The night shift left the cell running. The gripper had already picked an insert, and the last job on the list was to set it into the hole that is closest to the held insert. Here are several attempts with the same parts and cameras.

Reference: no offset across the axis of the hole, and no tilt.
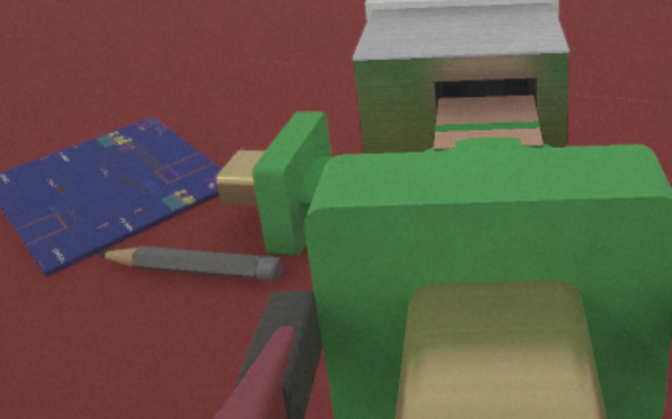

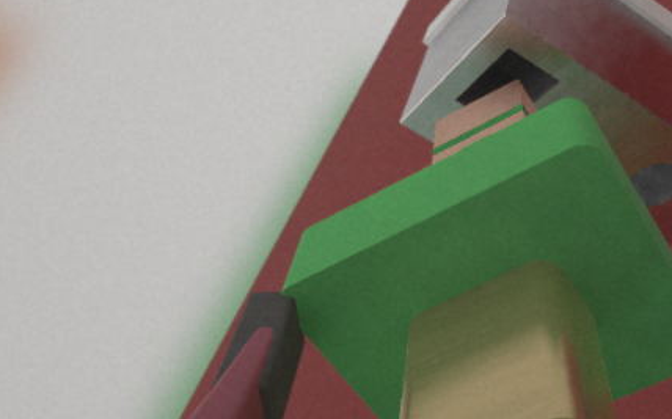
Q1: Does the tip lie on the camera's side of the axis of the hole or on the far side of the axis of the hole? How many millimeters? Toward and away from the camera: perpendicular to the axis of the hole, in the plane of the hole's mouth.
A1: Camera's side, 3 mm
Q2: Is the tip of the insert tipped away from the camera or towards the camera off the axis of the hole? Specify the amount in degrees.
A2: Away, 20°
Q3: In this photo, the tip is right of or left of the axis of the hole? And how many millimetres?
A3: Left, 2 mm
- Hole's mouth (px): (505, 91)
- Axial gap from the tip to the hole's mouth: 15 mm

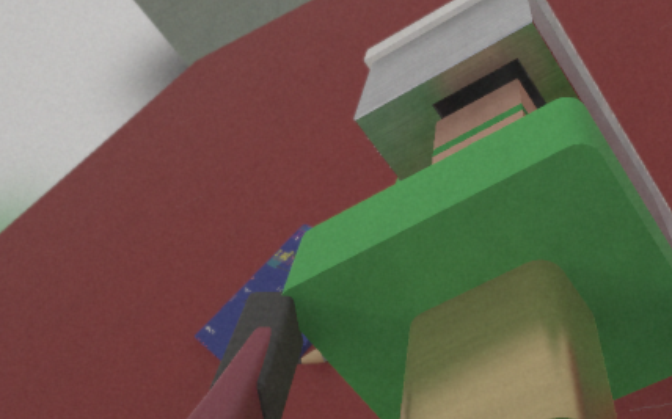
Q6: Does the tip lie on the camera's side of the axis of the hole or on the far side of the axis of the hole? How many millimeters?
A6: Camera's side, 1 mm
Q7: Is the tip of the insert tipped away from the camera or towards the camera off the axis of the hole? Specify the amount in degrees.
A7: 0°
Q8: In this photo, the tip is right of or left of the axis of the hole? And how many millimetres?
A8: 0 mm
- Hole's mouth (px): (490, 106)
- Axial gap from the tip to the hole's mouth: 10 mm

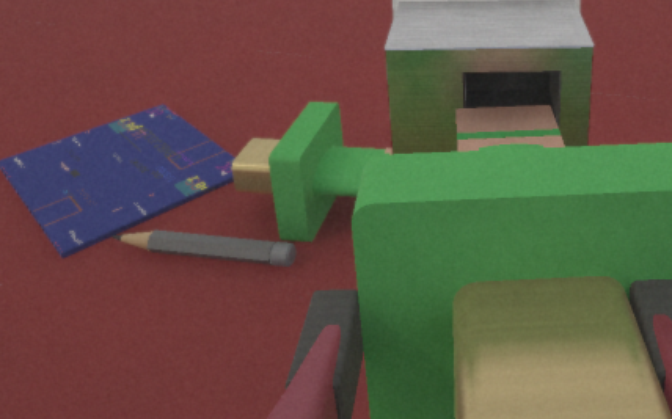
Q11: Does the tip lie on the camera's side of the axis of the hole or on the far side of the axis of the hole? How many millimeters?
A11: Far side, 2 mm
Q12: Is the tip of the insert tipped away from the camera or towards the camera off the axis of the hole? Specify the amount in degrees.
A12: Away, 3°
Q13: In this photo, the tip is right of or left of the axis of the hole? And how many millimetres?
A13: Left, 3 mm
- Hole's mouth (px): (511, 99)
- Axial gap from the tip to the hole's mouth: 14 mm

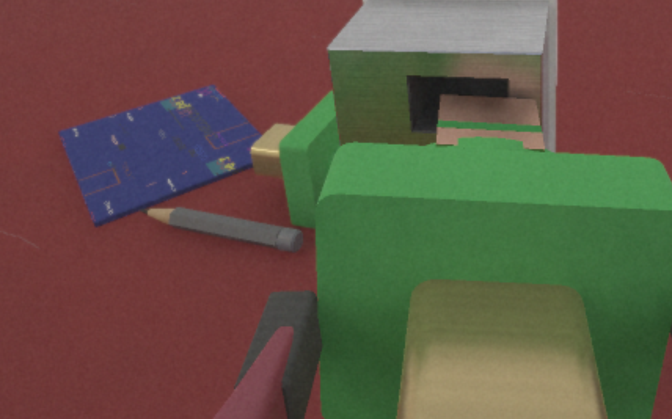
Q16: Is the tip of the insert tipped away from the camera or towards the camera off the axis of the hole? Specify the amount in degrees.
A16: Away, 4°
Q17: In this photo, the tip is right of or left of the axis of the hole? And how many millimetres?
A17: Right, 8 mm
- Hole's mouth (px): (458, 106)
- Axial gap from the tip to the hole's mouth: 3 mm
